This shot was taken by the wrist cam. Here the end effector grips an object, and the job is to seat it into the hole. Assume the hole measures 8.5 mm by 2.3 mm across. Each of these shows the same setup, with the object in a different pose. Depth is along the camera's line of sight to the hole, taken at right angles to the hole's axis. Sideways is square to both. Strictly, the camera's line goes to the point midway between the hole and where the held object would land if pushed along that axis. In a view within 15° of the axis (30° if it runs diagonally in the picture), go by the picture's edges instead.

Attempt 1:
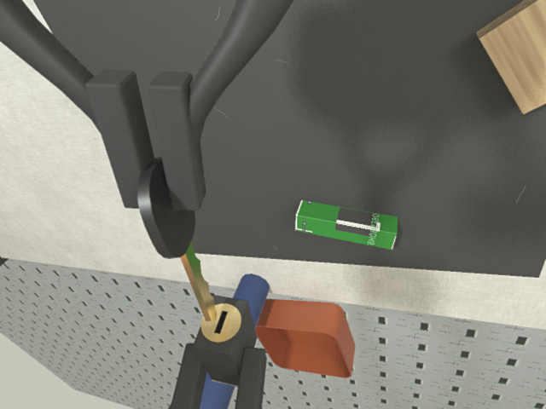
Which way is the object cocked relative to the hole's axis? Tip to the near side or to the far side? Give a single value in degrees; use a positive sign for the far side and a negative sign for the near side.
-16
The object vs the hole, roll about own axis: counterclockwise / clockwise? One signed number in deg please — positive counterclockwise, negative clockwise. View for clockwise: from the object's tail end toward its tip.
13
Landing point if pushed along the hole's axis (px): (215, 322)

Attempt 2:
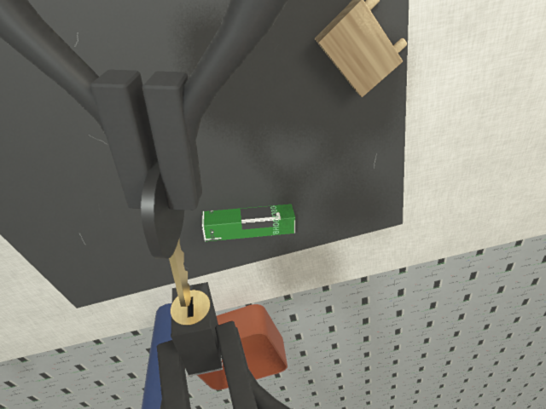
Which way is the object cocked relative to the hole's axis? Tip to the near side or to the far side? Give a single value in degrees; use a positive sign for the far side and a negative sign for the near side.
-1
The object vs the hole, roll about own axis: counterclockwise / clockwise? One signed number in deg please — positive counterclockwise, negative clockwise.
-12
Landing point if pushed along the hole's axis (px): (188, 304)

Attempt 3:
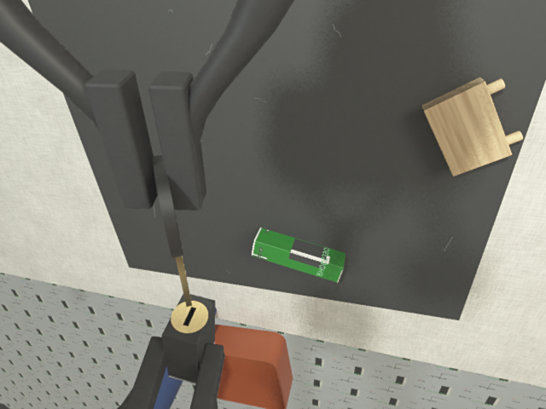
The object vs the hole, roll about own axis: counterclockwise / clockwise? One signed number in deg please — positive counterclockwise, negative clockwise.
31
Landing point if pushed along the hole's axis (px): (190, 319)

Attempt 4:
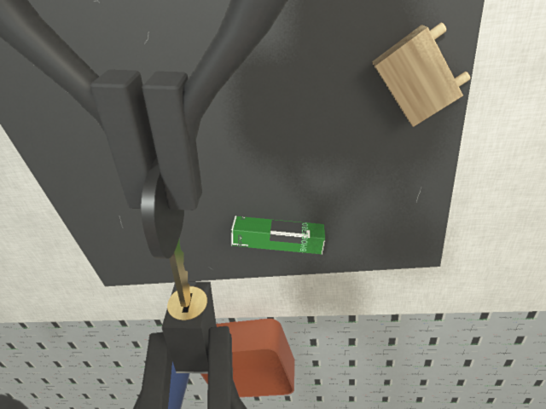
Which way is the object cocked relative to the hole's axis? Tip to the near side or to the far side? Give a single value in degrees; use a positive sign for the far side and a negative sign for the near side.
0
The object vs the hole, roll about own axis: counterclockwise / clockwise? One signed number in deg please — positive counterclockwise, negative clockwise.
0
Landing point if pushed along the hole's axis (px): (187, 302)

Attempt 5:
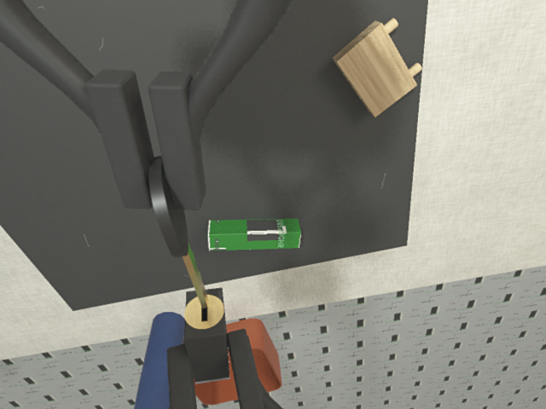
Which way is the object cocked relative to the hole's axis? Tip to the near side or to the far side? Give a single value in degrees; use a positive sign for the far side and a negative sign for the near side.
-3
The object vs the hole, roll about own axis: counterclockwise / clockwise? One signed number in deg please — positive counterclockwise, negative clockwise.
5
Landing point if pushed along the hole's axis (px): (206, 307)

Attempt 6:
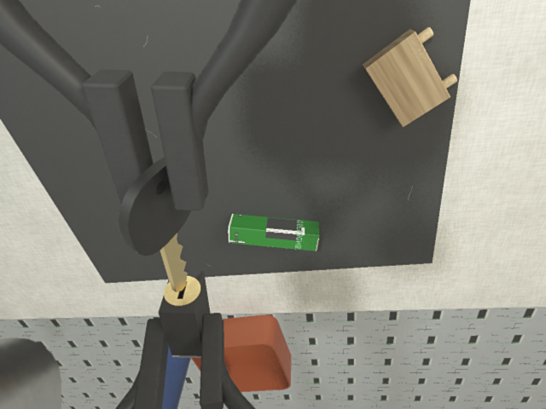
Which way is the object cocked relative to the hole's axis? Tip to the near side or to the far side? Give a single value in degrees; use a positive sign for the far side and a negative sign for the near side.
8
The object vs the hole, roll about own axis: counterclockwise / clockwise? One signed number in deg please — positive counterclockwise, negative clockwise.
-25
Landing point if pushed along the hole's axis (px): (184, 295)

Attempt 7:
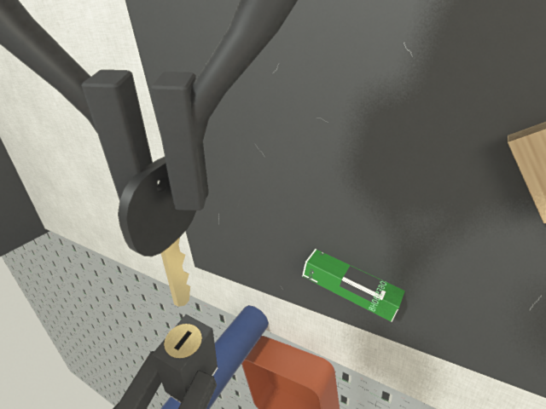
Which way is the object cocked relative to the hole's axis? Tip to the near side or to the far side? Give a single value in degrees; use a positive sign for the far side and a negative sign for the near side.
0
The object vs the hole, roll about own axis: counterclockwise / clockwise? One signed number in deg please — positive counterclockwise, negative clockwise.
0
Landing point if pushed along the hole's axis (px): (190, 330)

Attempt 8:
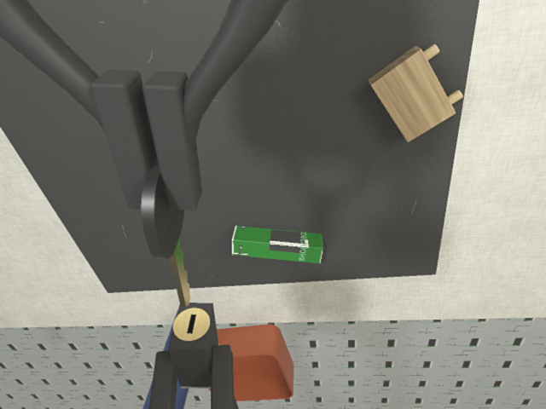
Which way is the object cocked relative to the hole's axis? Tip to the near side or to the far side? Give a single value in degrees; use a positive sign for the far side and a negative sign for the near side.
0
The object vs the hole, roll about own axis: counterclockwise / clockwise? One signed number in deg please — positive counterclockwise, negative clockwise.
0
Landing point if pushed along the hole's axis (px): (191, 323)
